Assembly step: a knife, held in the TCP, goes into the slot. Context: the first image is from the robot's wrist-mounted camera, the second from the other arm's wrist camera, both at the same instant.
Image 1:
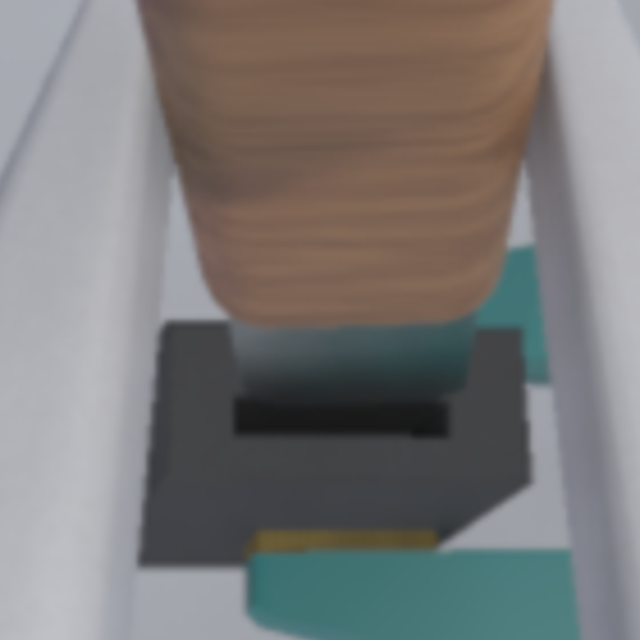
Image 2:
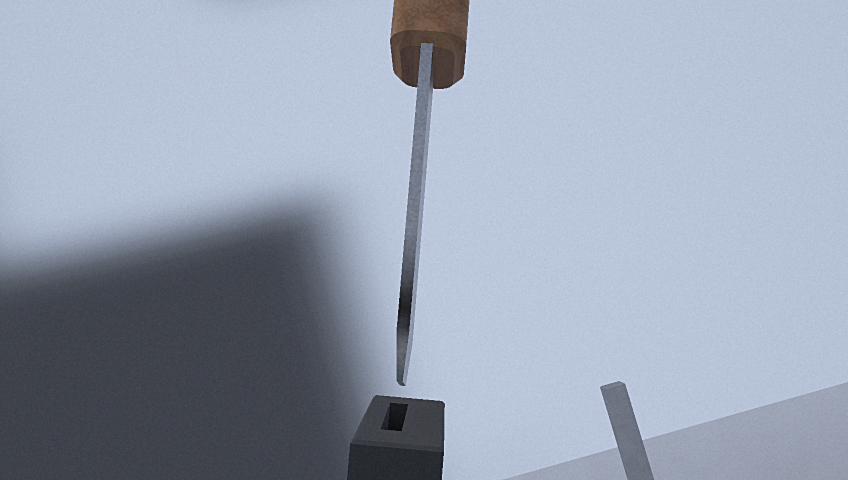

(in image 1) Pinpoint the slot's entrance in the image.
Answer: (342,417)
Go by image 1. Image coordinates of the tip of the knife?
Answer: (355,398)
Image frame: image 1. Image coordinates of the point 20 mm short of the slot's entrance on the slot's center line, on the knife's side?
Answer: (392,368)
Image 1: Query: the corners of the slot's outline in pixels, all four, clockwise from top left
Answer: (233,395), (449,399), (451,438), (233,435)
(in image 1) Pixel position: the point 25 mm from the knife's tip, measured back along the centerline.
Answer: (353,336)
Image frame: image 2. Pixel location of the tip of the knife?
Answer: (401,383)
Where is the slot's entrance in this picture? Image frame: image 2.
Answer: (395,415)
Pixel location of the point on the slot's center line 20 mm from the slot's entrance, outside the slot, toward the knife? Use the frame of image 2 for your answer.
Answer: (405,299)
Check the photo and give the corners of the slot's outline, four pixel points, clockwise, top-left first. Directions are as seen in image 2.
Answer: (390,402), (408,404), (401,431), (380,429)
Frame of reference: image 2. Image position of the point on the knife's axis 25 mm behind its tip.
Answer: (413,242)
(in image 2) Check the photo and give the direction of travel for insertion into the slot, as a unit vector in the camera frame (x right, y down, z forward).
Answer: [-0.08, 1.00, -0.01]
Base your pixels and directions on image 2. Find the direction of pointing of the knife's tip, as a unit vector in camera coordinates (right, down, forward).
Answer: [-0.08, 0.97, -0.23]
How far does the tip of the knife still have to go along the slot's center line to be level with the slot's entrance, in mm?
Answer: 6 mm
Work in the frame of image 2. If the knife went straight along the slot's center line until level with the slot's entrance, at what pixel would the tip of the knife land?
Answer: (398,416)
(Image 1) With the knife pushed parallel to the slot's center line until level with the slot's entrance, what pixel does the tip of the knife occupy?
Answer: (342,411)
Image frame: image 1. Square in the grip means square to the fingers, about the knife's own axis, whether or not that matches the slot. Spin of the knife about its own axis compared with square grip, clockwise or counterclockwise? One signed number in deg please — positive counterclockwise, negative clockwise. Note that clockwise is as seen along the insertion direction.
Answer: 1
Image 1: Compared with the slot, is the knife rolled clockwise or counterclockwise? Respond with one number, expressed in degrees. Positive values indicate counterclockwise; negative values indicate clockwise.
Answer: 0
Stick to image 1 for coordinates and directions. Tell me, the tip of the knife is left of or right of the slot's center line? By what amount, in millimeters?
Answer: 0 mm
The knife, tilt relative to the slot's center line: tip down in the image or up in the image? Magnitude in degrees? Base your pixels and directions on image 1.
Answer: up, 1°
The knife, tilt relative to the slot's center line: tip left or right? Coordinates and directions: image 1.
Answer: right
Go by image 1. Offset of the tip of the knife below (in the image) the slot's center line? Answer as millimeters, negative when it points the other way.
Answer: -1
